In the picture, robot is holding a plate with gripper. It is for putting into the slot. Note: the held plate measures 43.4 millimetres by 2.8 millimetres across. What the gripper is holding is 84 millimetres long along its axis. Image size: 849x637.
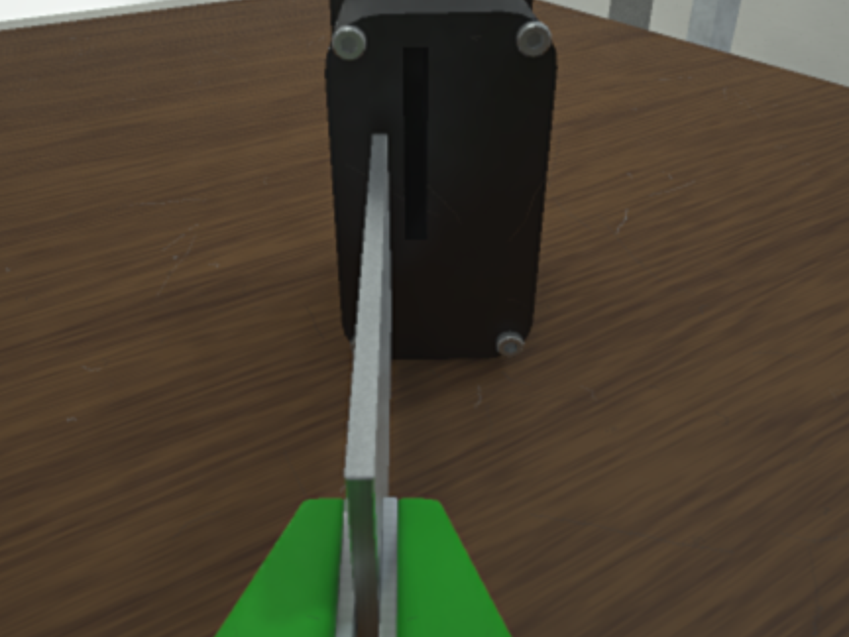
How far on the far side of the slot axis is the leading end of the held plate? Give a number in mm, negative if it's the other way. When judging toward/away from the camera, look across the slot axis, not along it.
15.2

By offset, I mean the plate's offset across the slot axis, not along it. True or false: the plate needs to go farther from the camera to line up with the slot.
False

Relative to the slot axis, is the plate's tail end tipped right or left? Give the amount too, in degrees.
0.0 degrees

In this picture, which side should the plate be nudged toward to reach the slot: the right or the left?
It should be nudged toward the right.

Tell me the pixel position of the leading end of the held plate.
[382, 225]

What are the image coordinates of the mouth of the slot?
[415, 150]

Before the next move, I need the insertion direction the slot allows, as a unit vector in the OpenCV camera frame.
[0.02, -0.47, 0.88]

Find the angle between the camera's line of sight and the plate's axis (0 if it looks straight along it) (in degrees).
30.9

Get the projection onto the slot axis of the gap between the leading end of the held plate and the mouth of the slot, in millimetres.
6.4

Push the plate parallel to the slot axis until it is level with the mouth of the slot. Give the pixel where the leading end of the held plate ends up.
[383, 211]

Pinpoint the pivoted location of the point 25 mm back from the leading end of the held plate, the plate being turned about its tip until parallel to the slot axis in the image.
[379, 294]
